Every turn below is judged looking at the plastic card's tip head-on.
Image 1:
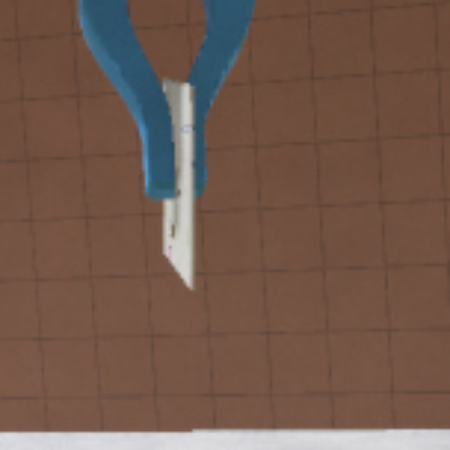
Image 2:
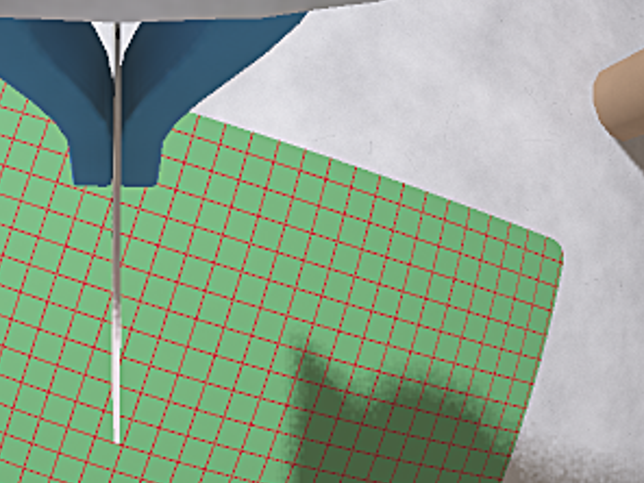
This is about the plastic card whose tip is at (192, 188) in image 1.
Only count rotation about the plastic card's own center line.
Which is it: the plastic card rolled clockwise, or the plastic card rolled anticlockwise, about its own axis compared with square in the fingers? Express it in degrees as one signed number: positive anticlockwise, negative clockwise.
-1
